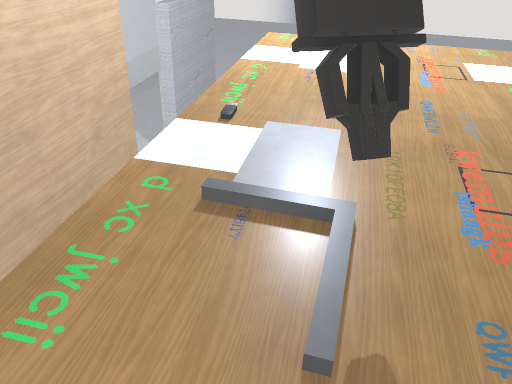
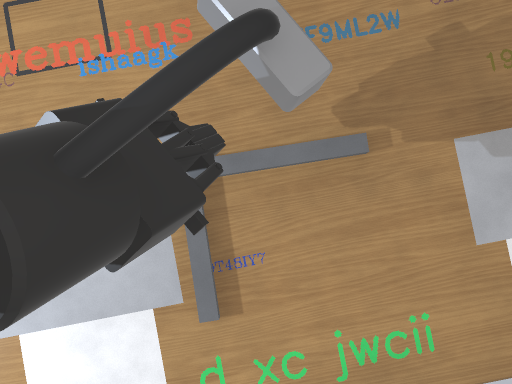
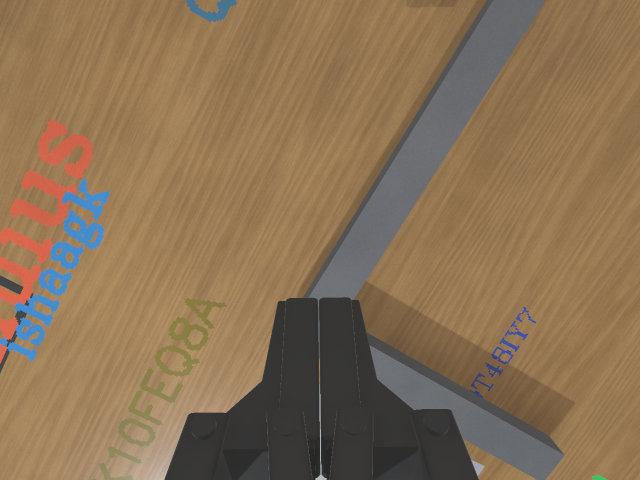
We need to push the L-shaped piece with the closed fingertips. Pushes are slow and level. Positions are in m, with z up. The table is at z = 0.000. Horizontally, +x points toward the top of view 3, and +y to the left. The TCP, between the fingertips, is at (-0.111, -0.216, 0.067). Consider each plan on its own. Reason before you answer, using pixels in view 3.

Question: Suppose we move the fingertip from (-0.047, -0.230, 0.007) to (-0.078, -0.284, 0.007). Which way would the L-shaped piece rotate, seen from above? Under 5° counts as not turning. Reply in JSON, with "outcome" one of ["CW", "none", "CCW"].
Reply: Center of mass: (418, 277)
Path: (359, 85) to (501, 175)
Looking along the push, its line passes 0.048 m left of the center of mass.
Pushing on the left turns it clockwise.
Answer: {"outcome": "CW"}

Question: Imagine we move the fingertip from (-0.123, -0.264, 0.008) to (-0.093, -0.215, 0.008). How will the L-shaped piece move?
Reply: Center of mass: (418, 277)
Path: (442, 291) to (316, 216)
Looking along the push, its line passes 0.001 m right of the center of mass.
That leaves almost no lever to turn it.
Answer: It slides along with almost no turn.

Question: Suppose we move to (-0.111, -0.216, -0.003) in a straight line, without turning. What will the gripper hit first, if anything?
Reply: Path of the gripper's tip: (318, 320) to (317, 255)
Height above the table: 0.067 m to -0.003 m
After 0.051 m, a finger hits the L-shaped piece at (336, 284).
Answer: The L-shaped piece

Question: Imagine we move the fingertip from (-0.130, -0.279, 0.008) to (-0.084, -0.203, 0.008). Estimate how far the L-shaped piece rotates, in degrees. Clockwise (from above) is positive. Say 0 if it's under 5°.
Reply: Center of mass: (418, 277)
Path: (479, 309) to (282, 192)
Looking along the push, its line passes 0.002 m right of the center of mass.
That leaves almost no lever to turn it.
Answer: 0
